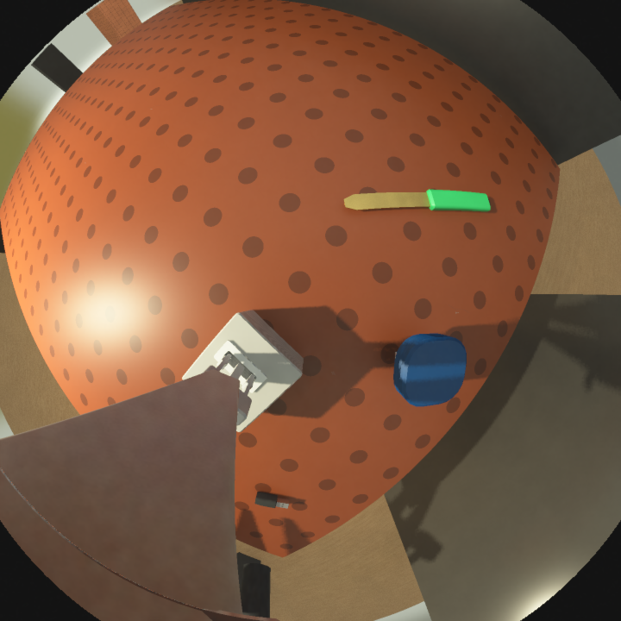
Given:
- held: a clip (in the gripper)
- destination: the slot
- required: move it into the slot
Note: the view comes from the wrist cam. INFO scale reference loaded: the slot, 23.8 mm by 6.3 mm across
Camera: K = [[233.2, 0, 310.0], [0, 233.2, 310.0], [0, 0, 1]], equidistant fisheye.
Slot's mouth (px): (239, 367)
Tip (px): (239, 367)
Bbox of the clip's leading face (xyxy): [223, 353, 255, 382]
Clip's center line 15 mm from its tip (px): (233, 377)
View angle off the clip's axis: 23 degrees
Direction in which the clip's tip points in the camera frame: [-0.09, -0.10, 0.99]
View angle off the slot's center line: 24 degrees
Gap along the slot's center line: 1.0 mm
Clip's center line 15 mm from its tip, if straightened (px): (231, 375)
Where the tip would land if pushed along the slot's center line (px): (239, 367)
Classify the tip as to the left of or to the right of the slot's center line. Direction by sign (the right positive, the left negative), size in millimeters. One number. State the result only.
0.2
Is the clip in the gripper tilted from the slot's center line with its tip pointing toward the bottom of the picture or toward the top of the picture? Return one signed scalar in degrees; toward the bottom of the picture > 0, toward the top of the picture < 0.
-2
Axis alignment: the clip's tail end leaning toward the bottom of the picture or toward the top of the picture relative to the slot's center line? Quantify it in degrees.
Down, 2 degrees
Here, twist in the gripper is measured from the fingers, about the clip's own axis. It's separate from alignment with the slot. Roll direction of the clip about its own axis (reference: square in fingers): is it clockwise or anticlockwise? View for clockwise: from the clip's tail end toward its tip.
Clockwise
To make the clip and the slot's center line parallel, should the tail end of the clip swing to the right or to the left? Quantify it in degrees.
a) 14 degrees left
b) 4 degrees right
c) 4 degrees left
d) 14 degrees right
c
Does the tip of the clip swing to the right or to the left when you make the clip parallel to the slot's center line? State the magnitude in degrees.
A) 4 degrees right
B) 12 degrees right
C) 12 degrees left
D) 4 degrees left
A
